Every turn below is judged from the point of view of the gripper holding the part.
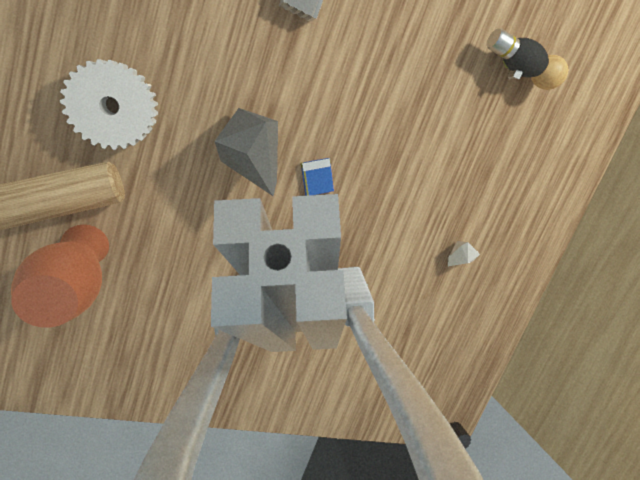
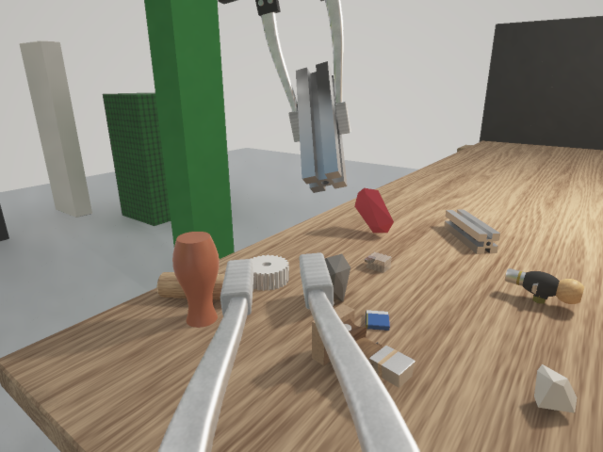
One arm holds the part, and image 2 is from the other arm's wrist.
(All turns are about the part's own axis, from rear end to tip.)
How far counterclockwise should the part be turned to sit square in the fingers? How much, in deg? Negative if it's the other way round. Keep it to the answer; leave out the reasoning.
2
